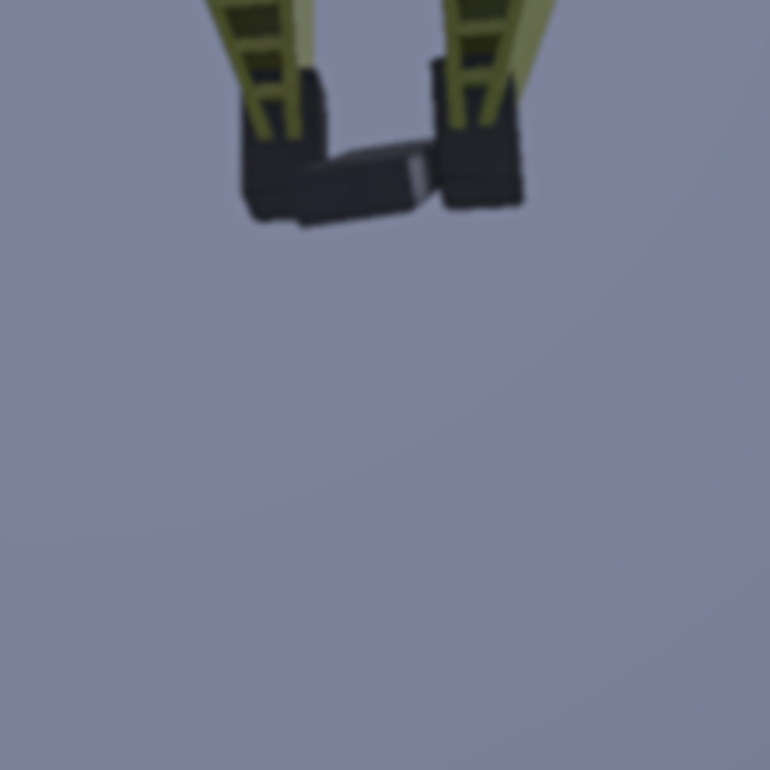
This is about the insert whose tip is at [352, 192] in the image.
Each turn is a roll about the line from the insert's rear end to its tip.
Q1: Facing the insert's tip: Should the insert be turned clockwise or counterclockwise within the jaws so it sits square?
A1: Clockwise

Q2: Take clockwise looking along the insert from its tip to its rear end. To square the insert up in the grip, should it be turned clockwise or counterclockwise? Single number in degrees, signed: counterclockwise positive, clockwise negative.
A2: -5
